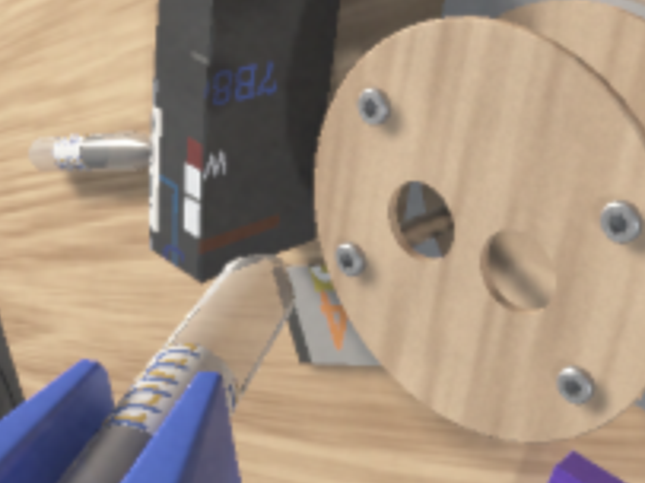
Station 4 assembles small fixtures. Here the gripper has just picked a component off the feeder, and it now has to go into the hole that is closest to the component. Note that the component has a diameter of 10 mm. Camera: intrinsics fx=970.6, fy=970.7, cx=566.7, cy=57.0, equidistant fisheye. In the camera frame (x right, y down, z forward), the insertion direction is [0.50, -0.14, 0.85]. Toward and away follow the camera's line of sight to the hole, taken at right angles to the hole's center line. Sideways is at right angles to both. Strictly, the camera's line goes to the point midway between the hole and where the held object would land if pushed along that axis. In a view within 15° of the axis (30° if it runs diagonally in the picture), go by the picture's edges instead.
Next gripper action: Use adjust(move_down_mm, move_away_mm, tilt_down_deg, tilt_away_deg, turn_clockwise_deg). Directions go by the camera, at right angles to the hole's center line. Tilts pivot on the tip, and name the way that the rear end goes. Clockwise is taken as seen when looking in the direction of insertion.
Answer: adjust(2.3, -0.9, -15, 26, 0)
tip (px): (276, 264)
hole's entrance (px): (420, 222)
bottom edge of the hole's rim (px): (437, 261)
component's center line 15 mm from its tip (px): (242, 313)
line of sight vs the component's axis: 29 deg
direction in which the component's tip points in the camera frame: [0.00, -0.20, 0.98]
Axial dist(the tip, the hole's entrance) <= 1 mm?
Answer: no
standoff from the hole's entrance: 29 mm
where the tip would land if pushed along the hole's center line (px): (410, 210)
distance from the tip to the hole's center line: 2 mm
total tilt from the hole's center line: 30 deg
